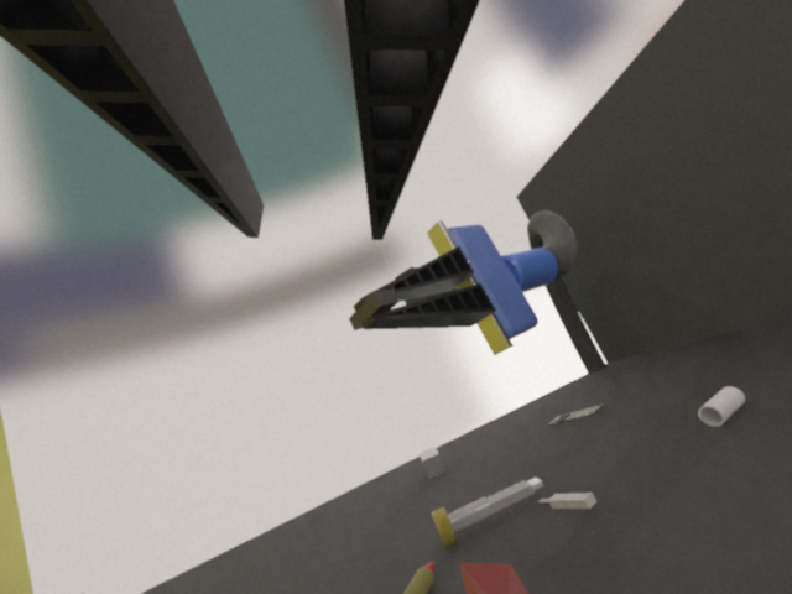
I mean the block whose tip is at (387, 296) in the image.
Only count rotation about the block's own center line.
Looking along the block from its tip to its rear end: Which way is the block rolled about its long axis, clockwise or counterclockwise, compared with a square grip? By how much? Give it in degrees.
1° clockwise
